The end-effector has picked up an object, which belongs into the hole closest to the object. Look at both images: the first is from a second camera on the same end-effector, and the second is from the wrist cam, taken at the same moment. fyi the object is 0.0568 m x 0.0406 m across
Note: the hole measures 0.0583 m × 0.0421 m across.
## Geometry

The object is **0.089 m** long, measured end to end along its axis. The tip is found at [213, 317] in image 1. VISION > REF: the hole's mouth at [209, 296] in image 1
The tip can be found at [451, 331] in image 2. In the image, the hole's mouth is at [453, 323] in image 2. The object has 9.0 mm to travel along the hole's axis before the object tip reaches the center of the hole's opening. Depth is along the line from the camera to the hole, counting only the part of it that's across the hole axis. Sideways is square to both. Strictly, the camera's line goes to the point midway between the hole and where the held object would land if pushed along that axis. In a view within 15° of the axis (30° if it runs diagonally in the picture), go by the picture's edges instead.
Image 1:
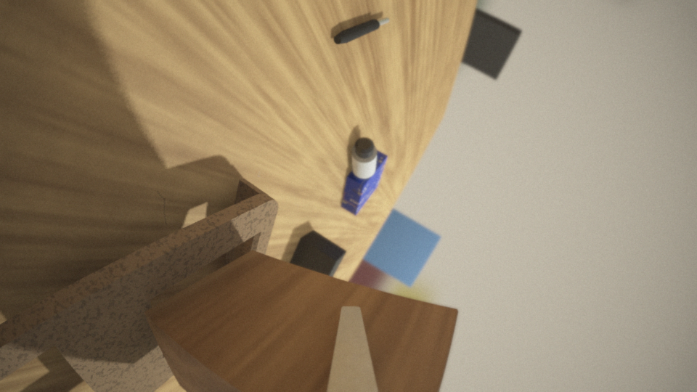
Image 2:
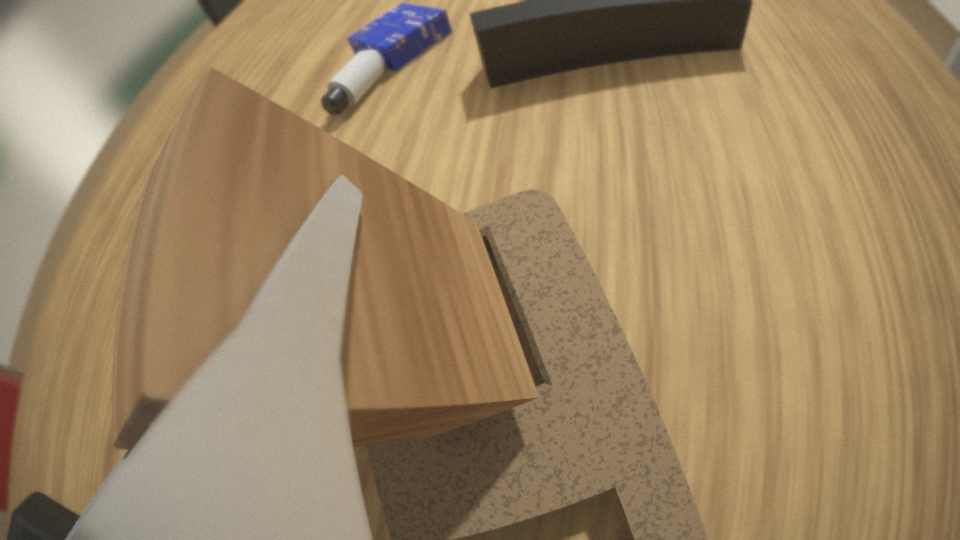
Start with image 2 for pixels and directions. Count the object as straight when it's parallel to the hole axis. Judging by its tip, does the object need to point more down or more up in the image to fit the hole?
down
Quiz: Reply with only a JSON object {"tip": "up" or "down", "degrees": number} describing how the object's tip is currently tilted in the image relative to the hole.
{"tip": "up", "degrees": 9}
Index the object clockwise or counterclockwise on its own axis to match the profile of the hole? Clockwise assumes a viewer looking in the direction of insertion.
counterclockwise
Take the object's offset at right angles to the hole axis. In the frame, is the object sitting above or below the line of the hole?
Below
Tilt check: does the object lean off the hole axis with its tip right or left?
right
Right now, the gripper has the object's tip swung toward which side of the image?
Right
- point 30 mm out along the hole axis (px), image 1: [260, 339]
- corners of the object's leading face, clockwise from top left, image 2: [389, 282], [476, 225], [537, 395], [427, 436]
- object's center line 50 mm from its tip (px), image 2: [313, 302]
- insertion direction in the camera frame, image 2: [0.20, 0.44, 0.87]
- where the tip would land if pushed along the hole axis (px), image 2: [458, 339]
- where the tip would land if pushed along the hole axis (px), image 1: [199, 303]
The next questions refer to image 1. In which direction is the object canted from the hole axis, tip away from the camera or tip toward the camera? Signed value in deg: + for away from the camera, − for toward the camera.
21
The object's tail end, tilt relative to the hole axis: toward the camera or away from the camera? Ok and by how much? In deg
toward, 21°
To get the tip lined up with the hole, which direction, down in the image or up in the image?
up
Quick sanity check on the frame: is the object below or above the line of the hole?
Below
